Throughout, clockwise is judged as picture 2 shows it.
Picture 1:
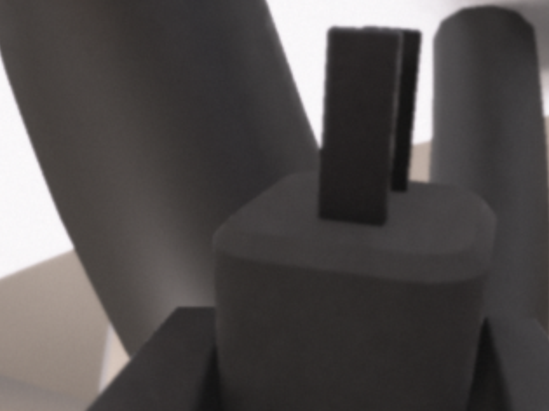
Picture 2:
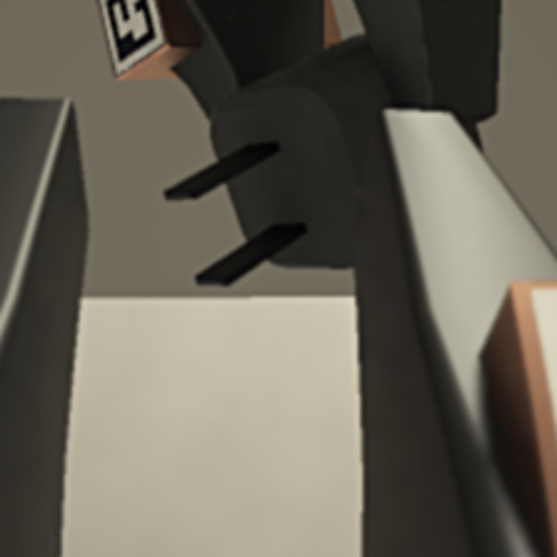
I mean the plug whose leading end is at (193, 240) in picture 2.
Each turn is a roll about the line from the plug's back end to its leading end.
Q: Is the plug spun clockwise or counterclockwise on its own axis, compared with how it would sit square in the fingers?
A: clockwise

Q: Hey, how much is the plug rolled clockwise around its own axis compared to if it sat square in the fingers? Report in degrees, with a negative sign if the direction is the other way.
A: +12
